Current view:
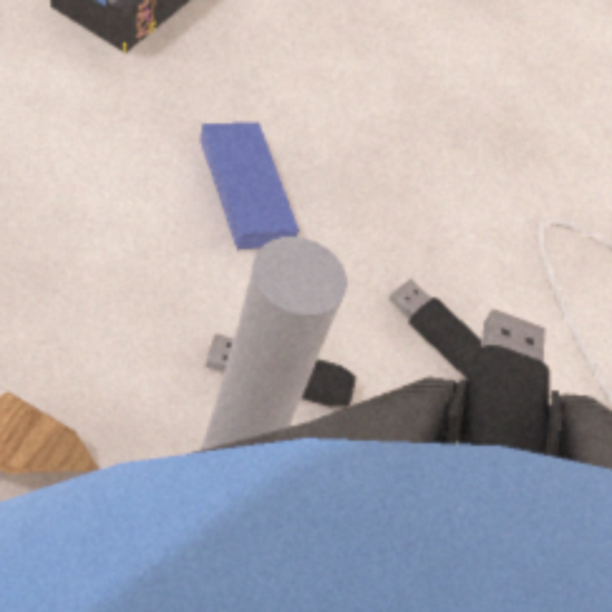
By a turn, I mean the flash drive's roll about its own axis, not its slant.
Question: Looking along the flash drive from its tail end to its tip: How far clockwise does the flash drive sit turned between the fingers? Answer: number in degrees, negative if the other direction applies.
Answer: 19
